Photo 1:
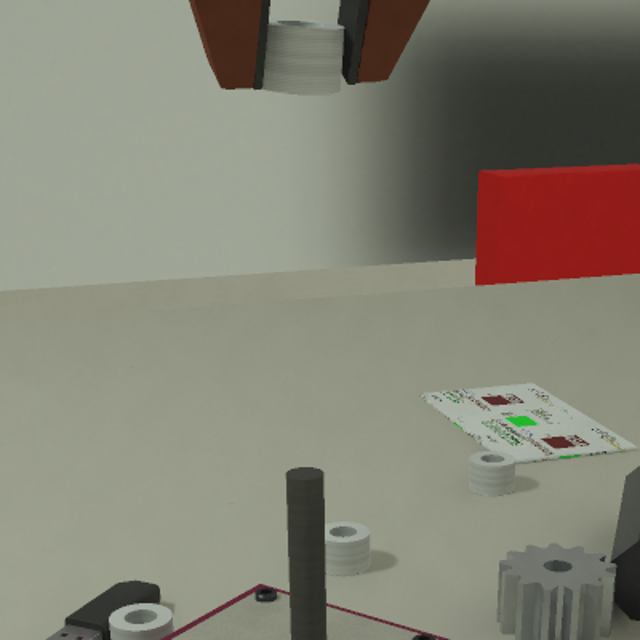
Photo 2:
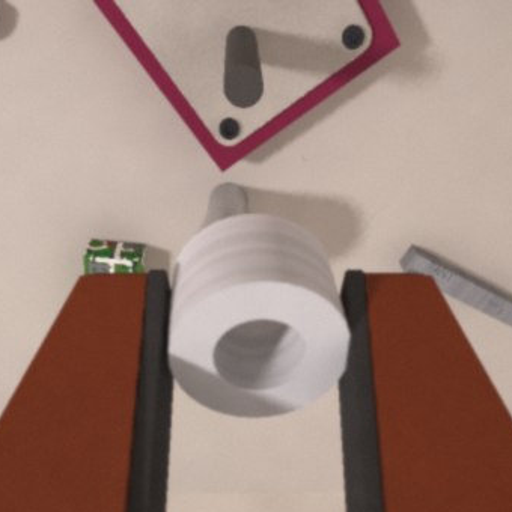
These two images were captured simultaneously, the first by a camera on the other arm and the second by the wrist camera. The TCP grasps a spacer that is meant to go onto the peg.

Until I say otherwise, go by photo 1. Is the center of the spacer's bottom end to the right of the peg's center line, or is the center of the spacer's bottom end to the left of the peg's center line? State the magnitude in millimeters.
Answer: 0 mm
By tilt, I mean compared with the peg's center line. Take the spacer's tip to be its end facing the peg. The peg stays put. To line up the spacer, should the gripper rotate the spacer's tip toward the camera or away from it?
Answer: Rotate the tip 5° toward the camera.
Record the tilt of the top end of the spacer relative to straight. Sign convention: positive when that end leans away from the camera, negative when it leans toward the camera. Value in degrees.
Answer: -5°
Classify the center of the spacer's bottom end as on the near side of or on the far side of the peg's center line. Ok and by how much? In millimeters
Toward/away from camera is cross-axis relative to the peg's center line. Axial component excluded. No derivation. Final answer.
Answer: Near side, 1 mm
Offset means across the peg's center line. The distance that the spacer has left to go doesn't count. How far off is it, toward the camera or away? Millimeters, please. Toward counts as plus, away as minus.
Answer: +1 mm
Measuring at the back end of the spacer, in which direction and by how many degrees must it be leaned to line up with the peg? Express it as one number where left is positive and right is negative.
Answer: +4°
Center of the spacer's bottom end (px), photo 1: (297, 88)
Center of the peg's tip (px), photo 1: (304, 473)
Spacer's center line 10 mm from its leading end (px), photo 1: (299, 35)
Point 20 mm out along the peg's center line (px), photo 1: (302, 390)
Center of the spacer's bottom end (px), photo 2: (252, 283)
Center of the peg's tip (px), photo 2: (243, 87)
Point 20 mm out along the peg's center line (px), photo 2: (244, 112)
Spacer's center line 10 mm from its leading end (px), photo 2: (258, 341)
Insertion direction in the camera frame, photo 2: [-0.03, -0.60, 0.80]
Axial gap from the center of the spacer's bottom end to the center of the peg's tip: 84 mm
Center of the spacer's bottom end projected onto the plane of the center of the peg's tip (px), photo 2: (243, 93)
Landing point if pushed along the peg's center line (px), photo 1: (306, 475)
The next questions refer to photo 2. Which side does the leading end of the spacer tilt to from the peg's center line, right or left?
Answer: Left
